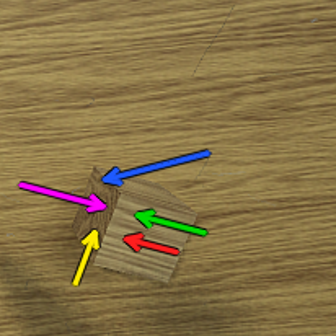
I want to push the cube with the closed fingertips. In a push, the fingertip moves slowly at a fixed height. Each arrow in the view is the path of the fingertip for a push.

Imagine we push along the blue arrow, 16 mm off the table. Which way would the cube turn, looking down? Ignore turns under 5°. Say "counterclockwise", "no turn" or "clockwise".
counterclockwise
